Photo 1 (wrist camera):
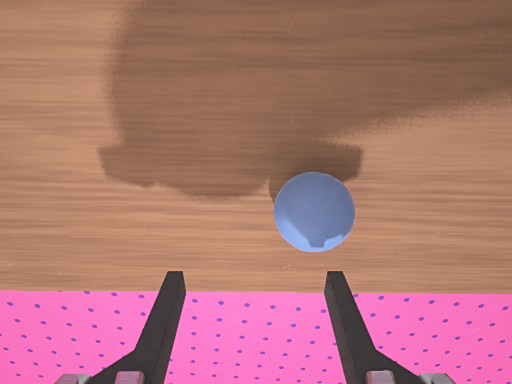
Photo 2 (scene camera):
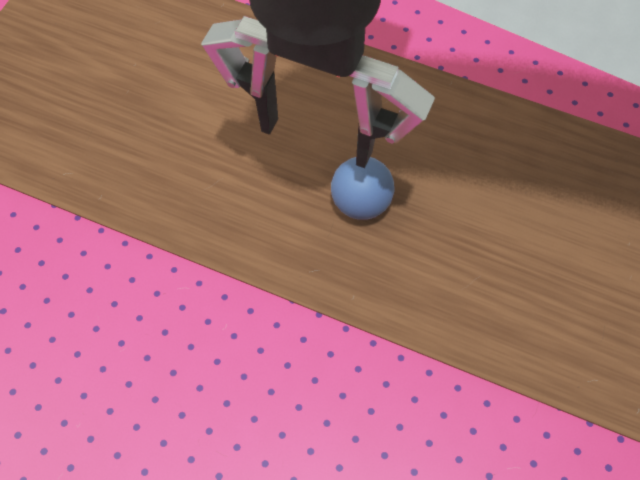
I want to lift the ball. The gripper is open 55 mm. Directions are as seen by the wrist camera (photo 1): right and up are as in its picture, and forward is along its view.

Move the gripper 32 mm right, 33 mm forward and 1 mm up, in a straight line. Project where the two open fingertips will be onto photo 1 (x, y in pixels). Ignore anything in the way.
(263, 260) and (373, 259)

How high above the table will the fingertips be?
33 mm

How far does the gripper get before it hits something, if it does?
All the way

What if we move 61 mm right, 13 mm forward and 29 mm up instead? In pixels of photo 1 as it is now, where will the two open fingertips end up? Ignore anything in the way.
(332, 207) and (458, 207)

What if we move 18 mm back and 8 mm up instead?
(172, 273) and (337, 273)

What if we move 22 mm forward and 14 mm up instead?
(195, 237) and (314, 237)
